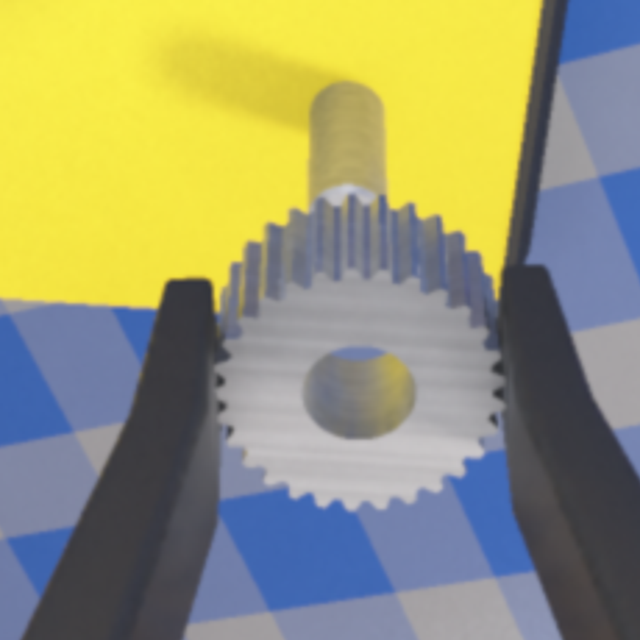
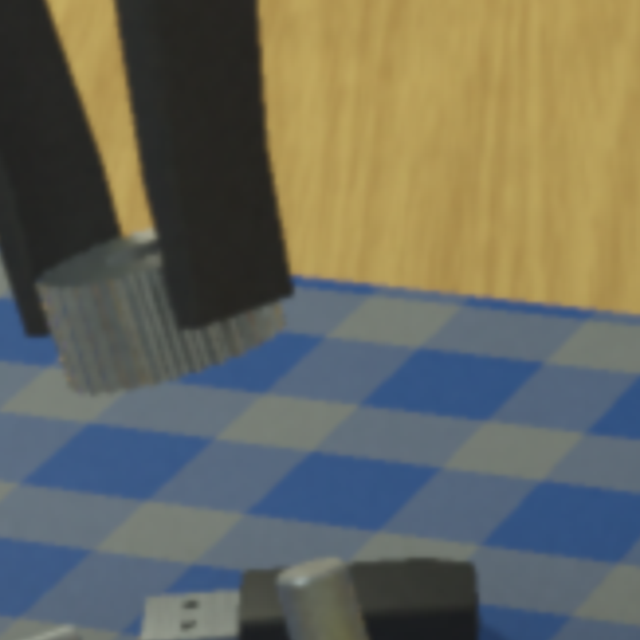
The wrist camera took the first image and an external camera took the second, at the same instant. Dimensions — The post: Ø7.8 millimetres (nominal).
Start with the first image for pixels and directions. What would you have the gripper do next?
Tilt the grasped object's tail end 2.9° away from the camera, pivoting on its leading end. Move the grasped object 1 mm left and 8 mm away from the camera. Then push it straight on.
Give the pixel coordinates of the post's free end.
[347, 222]
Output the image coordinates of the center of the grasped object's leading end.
[358, 315]
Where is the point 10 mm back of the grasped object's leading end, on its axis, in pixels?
[359, 382]
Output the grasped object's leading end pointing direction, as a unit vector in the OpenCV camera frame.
[0.00, -0.56, 0.83]
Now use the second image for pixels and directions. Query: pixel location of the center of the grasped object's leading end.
[178, 354]
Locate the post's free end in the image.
[310, 568]
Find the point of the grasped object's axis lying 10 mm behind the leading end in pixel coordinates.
[148, 263]
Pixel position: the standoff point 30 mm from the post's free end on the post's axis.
[236, 297]
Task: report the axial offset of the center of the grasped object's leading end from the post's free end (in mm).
26
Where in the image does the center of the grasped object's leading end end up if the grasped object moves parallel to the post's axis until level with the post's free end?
[244, 595]
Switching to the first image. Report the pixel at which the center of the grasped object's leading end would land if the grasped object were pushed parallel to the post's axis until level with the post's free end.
[357, 148]
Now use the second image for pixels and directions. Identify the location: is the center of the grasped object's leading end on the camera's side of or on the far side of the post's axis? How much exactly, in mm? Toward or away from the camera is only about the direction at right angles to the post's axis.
4 mm to the camera's side
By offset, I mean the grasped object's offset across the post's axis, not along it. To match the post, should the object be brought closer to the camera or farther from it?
Farther
